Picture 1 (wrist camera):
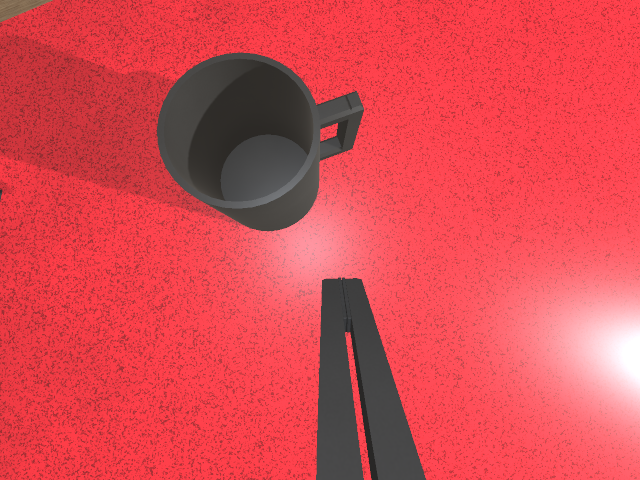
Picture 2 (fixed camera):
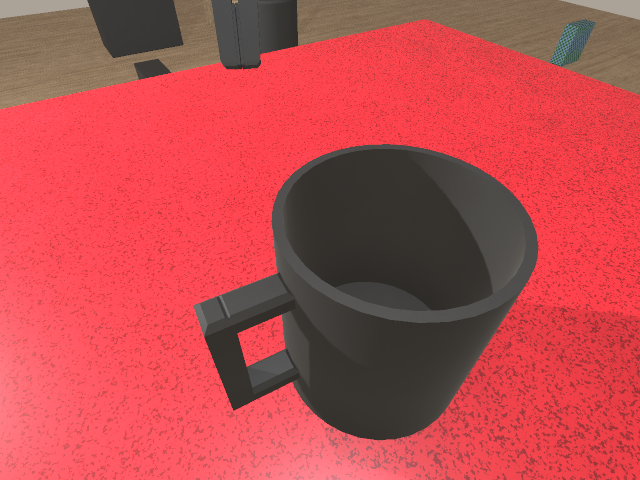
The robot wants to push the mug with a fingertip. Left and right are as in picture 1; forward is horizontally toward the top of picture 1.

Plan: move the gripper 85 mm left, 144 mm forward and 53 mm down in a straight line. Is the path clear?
No
